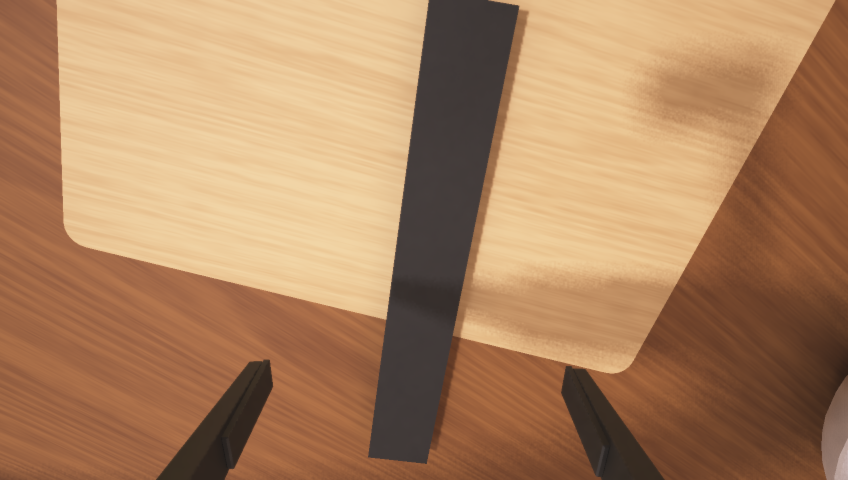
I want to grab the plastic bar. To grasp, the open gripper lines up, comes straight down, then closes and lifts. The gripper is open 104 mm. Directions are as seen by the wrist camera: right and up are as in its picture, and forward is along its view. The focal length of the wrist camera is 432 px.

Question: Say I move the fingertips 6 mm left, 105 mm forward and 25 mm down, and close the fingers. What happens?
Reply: It's held firmly, and lifts cleanly.
